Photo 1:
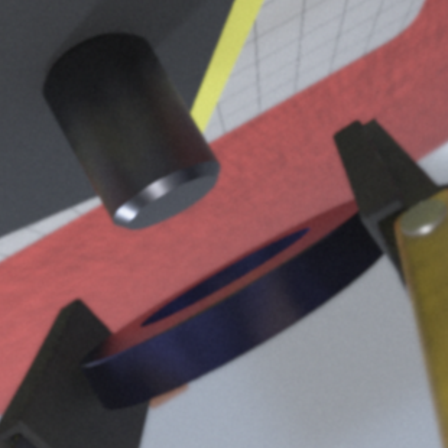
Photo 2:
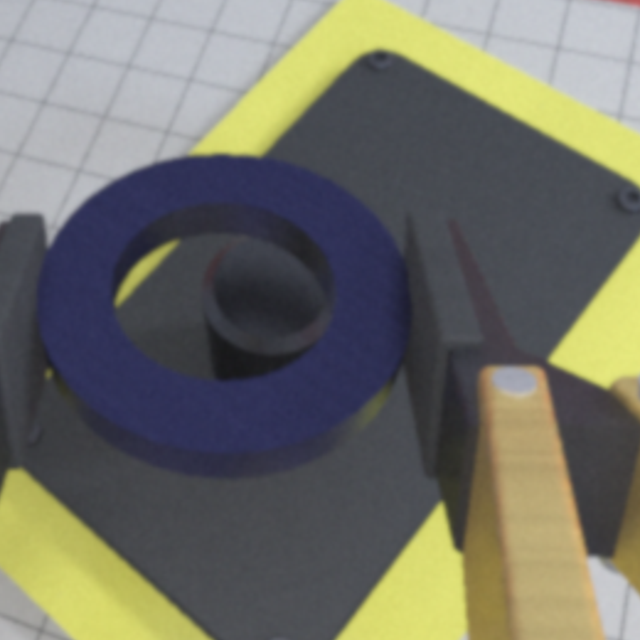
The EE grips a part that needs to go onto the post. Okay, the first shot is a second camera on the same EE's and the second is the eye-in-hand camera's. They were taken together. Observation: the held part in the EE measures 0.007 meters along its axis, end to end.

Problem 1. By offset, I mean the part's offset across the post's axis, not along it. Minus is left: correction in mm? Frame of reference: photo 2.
8.0 mm
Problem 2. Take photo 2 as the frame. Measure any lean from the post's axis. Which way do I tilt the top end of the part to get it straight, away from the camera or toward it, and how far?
Toward the camera, 9.7 degrees
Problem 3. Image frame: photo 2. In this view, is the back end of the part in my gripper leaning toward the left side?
No
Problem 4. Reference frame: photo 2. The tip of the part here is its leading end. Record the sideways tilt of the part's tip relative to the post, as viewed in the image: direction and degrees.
Left, 4.0°
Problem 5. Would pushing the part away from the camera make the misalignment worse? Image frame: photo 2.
No
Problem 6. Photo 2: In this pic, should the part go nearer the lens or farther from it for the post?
Farther
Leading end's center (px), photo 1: (225, 275)
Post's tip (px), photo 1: (173, 203)
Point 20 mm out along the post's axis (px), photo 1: (224, 293)
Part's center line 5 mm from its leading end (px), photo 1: (240, 301)
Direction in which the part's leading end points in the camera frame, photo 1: [-0.49, -0.87, -0.05]
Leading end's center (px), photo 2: (221, 315)
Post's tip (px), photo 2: (271, 284)
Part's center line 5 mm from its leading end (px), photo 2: (222, 295)
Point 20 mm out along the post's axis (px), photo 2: (270, 223)
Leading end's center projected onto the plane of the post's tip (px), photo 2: (227, 366)
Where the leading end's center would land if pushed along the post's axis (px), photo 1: (169, 178)
